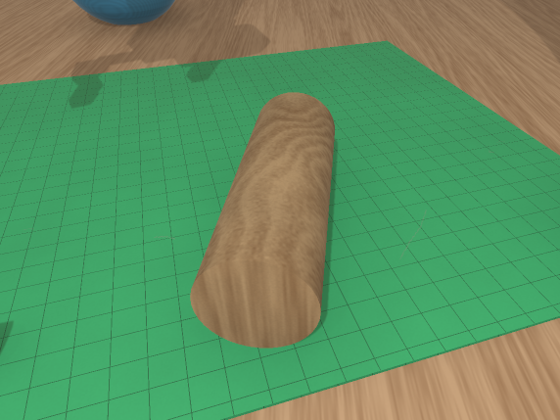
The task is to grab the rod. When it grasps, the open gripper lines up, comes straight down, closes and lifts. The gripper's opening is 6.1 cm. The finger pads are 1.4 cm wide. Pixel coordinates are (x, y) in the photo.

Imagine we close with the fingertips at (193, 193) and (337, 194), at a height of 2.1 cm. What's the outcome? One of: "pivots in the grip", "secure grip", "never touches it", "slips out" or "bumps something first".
secure grip
